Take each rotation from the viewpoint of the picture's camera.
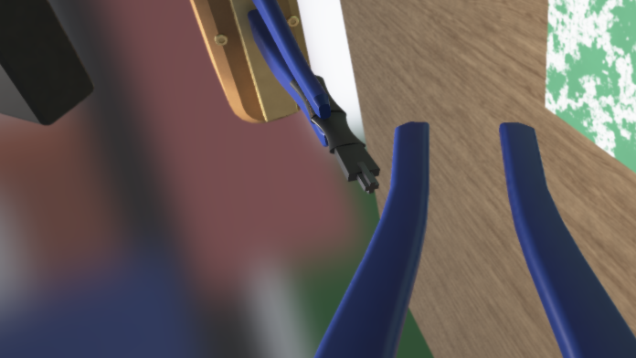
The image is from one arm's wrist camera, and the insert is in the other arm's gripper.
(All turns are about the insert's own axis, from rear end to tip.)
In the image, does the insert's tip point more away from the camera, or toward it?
Toward
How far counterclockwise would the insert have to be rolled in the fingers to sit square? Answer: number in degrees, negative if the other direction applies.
14
